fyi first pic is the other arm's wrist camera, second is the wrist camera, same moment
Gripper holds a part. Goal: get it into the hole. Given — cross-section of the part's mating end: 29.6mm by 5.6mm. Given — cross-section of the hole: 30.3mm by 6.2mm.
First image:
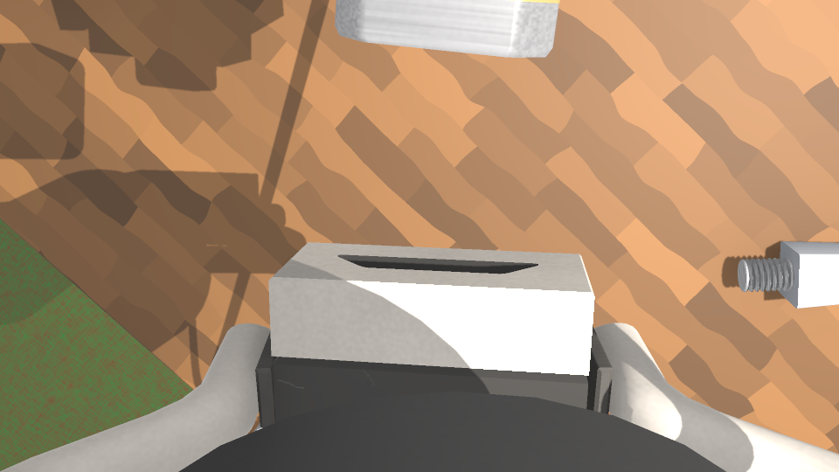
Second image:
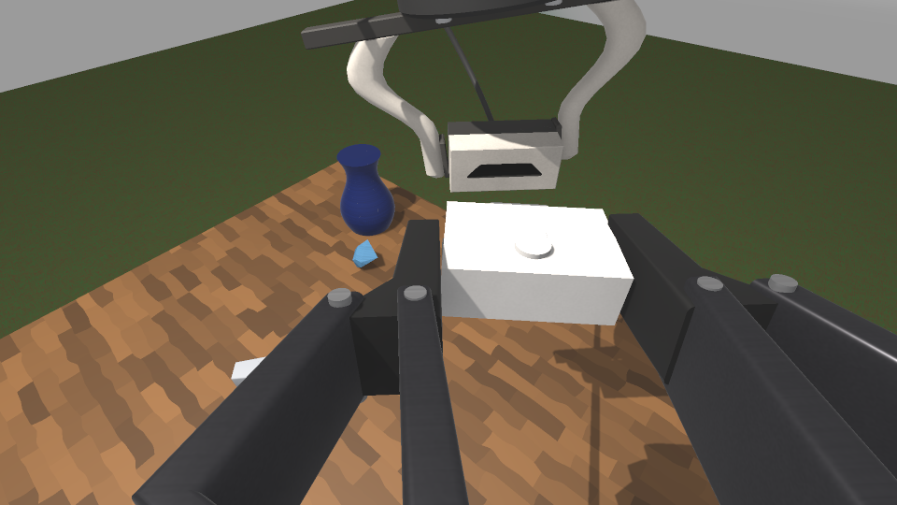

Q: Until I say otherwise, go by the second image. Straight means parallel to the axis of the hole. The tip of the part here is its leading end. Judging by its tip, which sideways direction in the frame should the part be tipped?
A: Left
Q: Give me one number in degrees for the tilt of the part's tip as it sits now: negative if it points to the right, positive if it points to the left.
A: -3°
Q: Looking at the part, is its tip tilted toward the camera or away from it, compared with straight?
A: away
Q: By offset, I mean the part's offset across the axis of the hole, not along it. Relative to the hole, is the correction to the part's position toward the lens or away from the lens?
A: Away from the lens
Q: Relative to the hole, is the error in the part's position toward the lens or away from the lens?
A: Toward the lens
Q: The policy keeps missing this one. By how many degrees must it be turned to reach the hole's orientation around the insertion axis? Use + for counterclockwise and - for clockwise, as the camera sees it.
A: 2°
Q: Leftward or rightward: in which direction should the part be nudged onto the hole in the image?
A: Leftward
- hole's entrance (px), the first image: (435, 264)
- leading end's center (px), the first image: (438, 47)
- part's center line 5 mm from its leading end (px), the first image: (442, 8)
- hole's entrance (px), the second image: (505, 170)
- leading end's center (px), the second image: (517, 210)
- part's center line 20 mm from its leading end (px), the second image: (523, 246)
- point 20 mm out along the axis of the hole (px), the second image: (512, 200)
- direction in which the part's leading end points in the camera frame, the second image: [0.04, -0.62, 0.78]
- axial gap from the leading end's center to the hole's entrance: 30.9 mm
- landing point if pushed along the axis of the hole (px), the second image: (505, 161)
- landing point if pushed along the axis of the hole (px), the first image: (434, 272)
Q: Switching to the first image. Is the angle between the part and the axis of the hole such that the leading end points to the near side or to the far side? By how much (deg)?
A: 6 deg to the far side
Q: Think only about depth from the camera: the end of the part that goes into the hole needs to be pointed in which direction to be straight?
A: Toward the camera
